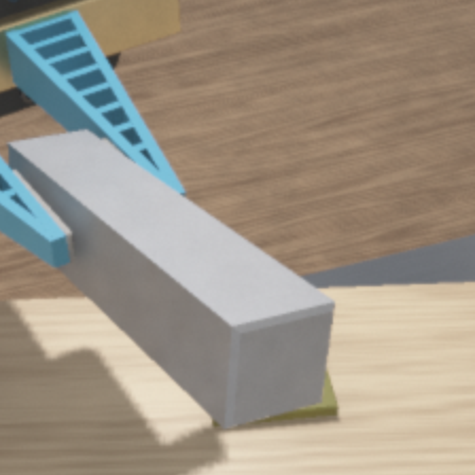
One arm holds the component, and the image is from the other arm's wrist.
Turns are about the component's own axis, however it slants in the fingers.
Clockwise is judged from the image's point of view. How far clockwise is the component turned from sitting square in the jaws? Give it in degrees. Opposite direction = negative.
10
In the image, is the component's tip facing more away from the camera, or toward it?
toward
